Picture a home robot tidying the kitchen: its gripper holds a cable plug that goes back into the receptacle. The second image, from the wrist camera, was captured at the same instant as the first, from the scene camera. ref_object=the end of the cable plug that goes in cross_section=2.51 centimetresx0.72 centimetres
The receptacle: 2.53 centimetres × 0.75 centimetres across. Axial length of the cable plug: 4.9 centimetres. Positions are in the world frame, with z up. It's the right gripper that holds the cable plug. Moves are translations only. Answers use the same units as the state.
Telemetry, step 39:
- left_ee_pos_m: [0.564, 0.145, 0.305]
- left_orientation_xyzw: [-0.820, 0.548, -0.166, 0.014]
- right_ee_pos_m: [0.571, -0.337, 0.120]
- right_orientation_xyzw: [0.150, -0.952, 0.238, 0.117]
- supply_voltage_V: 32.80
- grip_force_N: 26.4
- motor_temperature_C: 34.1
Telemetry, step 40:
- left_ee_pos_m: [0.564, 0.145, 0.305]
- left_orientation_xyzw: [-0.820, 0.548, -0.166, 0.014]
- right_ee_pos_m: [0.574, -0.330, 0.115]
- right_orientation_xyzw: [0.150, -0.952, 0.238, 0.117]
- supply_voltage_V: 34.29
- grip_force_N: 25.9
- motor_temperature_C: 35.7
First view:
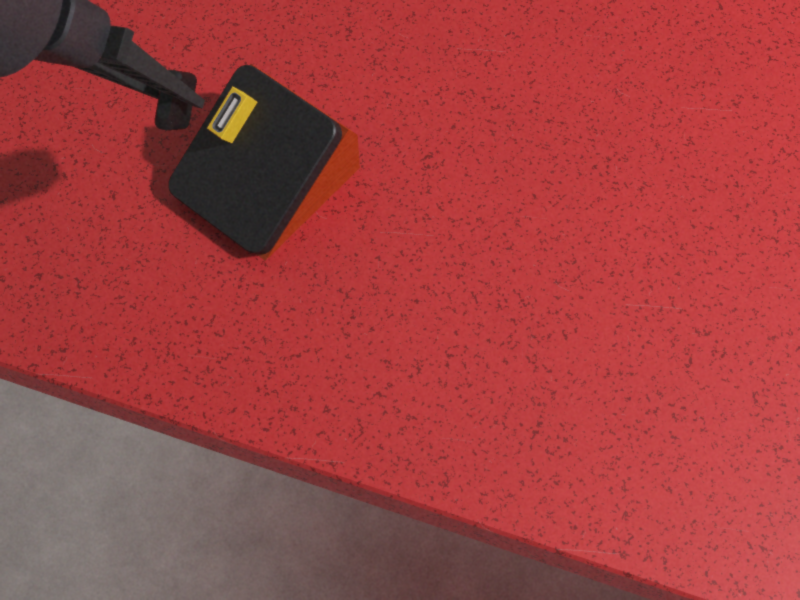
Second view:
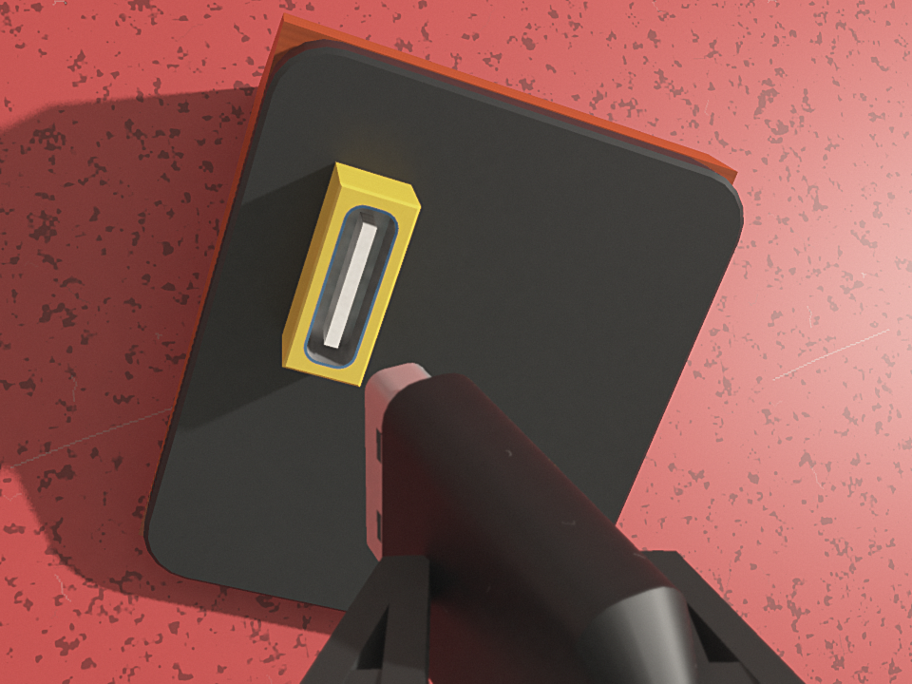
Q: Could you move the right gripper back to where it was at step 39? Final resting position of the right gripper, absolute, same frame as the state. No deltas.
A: [0.571, -0.337, 0.120]
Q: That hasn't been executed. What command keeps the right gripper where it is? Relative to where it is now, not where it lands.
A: [0.000, 0.000, 0.000]
